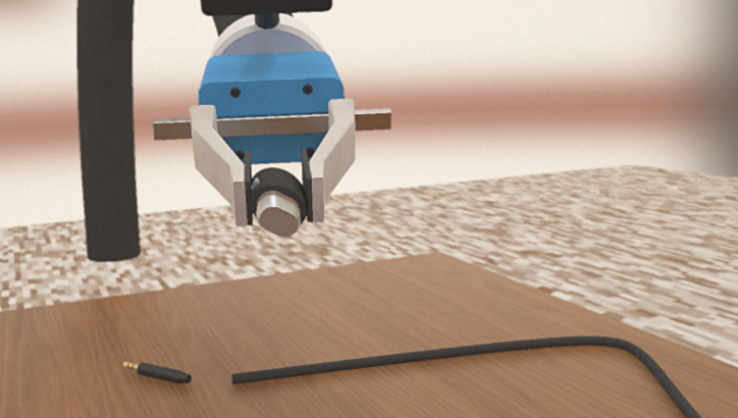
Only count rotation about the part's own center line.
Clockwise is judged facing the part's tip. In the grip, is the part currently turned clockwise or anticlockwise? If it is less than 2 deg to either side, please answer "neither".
Clockwise
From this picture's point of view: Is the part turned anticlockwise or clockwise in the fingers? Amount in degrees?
31 deg clockwise
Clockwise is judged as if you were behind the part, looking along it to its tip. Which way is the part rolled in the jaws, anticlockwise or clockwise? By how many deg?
31 deg anticlockwise
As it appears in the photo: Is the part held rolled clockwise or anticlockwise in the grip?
Clockwise
